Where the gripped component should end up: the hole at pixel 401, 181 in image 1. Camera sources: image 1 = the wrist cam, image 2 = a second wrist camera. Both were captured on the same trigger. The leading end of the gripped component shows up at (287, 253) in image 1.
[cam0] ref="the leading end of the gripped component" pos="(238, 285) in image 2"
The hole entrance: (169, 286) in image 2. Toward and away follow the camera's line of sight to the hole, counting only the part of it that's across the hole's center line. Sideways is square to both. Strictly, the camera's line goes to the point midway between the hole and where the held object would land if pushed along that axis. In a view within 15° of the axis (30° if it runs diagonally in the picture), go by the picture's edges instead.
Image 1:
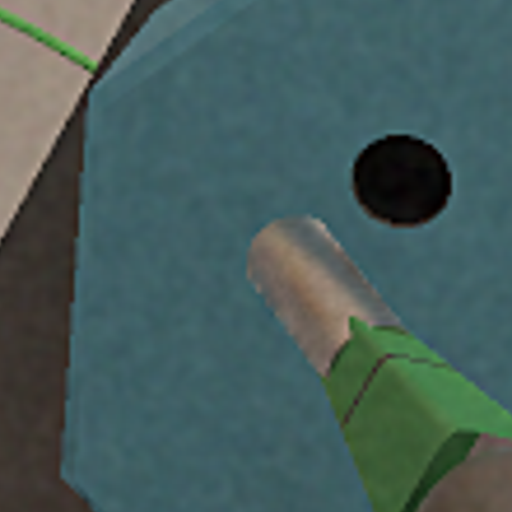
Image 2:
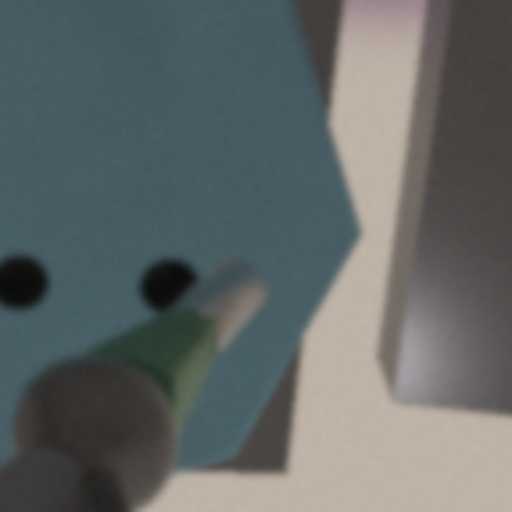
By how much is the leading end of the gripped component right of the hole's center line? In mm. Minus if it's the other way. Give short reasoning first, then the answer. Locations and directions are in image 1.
Tip at (287, 253), hole at (401, 181)
Gap along the axis ≈ 13.4 mm
Pushed straight in, it lands at (313, 194)
Its miss has a component of 77.3 px left
Scale that way ≈ 11.09 px/mm
Offset = 77.3 / 11.09 = 7.0 mm
Final answer: -7.0
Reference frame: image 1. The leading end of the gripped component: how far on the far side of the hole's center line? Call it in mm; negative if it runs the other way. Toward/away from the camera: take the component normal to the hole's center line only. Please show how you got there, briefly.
Image 1: tip at (287, 253), hole at (401, 181)
Image 2: tip at (238, 285), hole at (169, 286)
Let g be the gap along the axis, d the offset away from image 1's camera, and s the offset to the right in image 1
s ≈ -7.0 mm
In image 1 it looks 8.9 mm out along the axis: 0.39 g + 0.92 d + 0.04 s = 8.9
In image 2 it looks 4.0 mm out along the axis: 0.39 g - 0.85 d - 0.35 s = 4.0
Solving: g = 13.4 mm, d = 4.3 mm
Final answer: 4.3
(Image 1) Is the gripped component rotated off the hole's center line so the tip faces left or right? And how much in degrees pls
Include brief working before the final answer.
Tip at (287, 253)
30 mm back along its center line: (443, 459)
If it were straight, that would be at (213, 418)
The difference has a component of 230.1 px right
At about 13.63 px/mm, that's 230.1 / 13.63 = 16.9 mm
Its tail end leans asin(16.9 / 30) = 34° that way, so its tip points left
Final answer: Left, 34°
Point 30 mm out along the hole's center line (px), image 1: (352, 323)
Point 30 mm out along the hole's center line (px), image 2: (217, 372)
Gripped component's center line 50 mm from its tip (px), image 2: (61, 470)
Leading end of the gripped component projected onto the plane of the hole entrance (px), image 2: (214, 253)
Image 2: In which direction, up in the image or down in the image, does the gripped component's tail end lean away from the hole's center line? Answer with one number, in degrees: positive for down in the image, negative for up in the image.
5
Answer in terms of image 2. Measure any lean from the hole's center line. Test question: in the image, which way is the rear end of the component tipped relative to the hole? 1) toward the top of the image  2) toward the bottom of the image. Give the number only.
2
